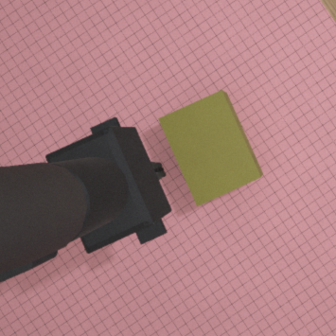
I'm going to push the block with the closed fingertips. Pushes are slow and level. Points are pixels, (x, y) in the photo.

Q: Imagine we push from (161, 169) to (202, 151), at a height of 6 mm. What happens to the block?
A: It slides along with almost no turn.
